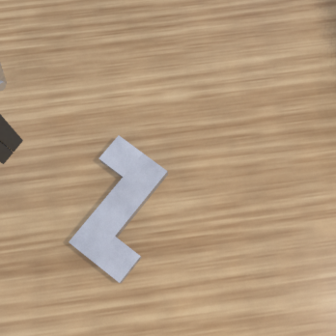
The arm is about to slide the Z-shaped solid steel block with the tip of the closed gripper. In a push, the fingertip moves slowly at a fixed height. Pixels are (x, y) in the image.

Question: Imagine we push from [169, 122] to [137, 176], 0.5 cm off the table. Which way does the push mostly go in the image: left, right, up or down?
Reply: down

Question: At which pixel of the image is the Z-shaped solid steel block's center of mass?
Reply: [119, 207]

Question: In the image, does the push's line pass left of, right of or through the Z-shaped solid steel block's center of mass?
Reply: Through it

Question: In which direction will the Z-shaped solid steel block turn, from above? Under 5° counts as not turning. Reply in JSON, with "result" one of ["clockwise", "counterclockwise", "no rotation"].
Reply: {"result": "no rotation"}
